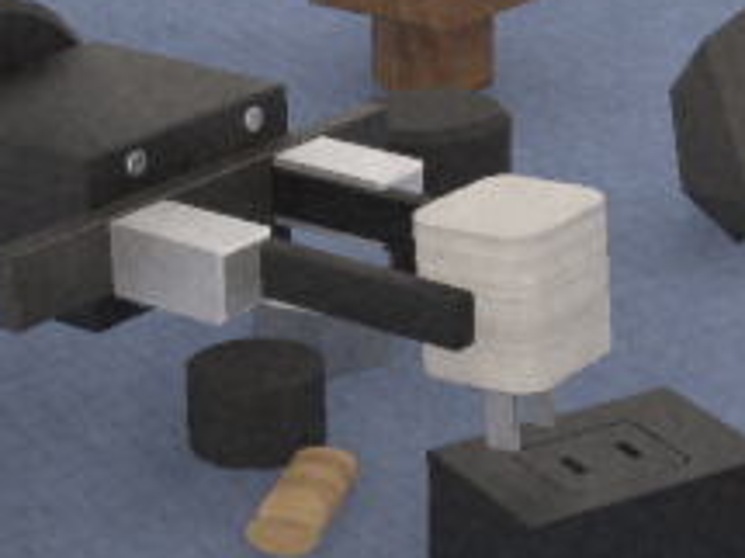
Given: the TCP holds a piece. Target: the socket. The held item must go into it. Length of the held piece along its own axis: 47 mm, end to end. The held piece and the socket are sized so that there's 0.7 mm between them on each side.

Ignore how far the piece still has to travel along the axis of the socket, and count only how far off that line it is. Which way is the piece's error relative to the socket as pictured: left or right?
Left

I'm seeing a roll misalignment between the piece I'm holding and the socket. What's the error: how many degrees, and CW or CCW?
23° CCW

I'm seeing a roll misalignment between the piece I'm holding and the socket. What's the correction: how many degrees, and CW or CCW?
23° CW

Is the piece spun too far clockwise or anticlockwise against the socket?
anticlockwise

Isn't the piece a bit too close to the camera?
Yes

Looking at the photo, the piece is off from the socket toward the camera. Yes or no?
Yes

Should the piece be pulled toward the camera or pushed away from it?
pushed

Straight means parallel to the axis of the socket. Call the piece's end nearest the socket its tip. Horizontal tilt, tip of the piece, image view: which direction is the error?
Right

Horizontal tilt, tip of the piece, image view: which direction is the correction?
Left
